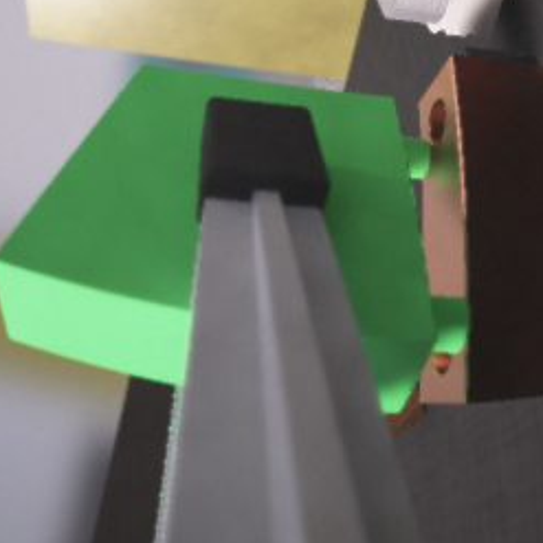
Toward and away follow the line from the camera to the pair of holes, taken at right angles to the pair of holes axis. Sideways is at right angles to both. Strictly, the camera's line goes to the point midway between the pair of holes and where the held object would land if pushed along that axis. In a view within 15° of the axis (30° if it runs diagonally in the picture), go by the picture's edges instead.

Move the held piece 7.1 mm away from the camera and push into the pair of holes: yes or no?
No. Swing the held piece's rear end 6° toward the camera, pivoting on its leading end. Roll it 34° clockwise, as seen from its rear end. Then make that move, and push it straight in.
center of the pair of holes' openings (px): [441, 229]
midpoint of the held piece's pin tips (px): [442, 228]
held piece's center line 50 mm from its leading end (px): [160, 190]
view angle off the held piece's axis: 74°
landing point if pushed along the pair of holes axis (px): [456, 228]
